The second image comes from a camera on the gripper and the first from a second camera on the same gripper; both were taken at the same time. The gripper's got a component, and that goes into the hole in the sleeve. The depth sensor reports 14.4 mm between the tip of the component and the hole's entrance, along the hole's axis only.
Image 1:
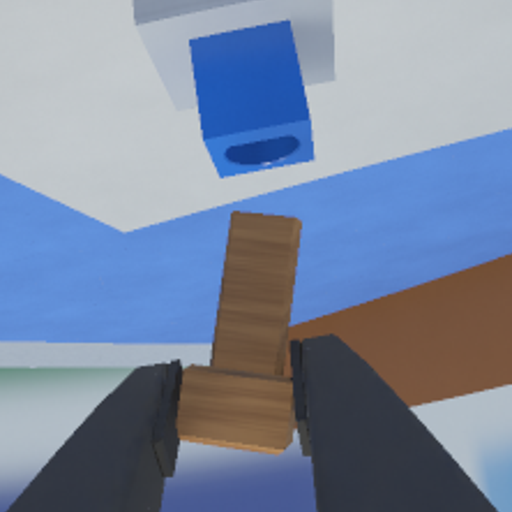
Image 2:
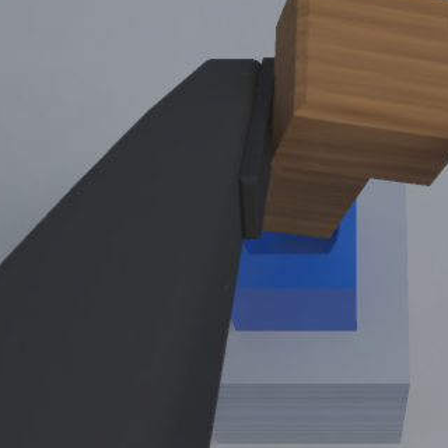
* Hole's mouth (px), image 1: [262, 150]
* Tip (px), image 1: [266, 219]
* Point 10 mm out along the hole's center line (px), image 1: [271, 200]
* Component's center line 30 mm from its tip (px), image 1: [243, 391]
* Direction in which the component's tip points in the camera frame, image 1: [0.13, -0.97, 0.20]
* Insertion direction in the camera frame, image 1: [-0.16, -0.95, 0.28]
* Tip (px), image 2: [291, 208]
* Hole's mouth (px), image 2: [290, 224]
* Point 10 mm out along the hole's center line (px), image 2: [285, 197]
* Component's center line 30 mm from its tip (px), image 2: [357, 93]
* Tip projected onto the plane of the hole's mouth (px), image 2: [297, 247]
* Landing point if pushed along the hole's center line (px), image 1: [253, 144]
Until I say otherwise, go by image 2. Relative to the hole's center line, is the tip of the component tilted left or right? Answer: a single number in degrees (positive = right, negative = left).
-17.3
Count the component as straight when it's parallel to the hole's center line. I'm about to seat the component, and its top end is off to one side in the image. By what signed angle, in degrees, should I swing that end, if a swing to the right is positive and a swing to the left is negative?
-17.3°
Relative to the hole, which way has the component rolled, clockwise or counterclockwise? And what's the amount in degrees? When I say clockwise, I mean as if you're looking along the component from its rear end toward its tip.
0.0°
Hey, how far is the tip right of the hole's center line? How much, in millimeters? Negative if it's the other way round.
0.5
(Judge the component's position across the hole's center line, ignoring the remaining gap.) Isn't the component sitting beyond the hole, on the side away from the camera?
No
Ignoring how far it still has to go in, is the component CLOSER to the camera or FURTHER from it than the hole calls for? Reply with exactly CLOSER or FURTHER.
CLOSER
